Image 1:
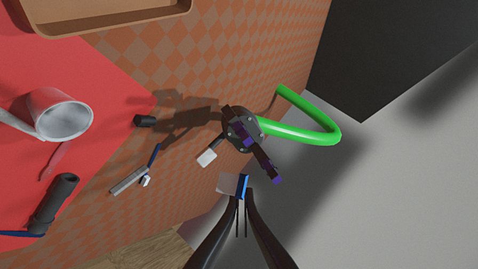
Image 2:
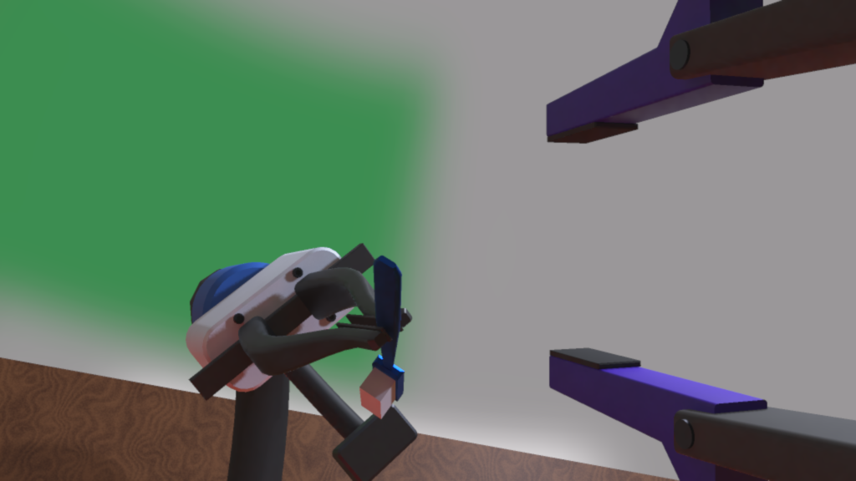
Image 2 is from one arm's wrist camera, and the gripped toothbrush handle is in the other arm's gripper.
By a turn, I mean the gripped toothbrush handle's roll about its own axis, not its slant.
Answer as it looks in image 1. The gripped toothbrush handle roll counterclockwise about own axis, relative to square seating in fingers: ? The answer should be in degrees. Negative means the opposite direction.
-12

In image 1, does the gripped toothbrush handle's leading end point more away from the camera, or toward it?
away
